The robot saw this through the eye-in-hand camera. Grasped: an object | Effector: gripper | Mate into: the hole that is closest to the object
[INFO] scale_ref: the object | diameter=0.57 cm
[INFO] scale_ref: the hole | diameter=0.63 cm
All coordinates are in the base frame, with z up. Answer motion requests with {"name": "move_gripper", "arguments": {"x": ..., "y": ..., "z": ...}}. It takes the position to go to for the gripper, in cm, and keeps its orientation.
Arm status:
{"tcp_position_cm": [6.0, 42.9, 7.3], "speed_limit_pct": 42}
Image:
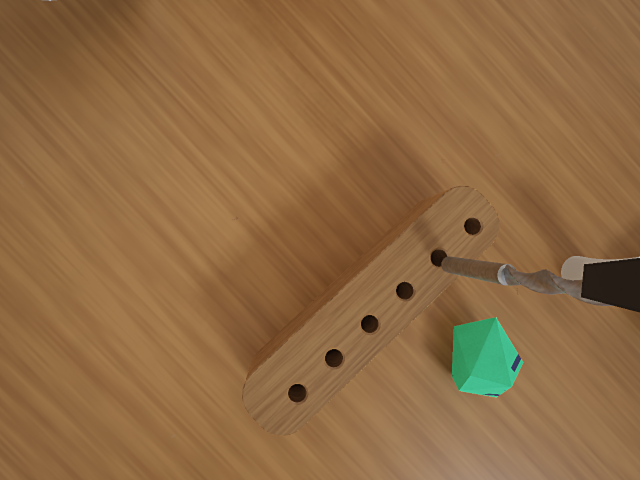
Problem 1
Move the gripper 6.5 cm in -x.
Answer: {"name": "move_gripper", "arguments": {"x": -0.5, "y": 42.9, "z": 7.3}}
